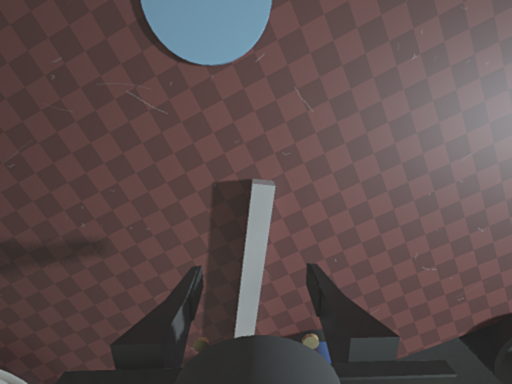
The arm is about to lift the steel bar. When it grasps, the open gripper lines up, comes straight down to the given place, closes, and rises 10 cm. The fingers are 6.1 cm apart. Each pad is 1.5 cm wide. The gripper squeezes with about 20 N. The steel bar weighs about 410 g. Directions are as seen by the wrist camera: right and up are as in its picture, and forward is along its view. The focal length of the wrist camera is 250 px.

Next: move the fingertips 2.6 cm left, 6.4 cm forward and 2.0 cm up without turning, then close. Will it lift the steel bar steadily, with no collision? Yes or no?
No
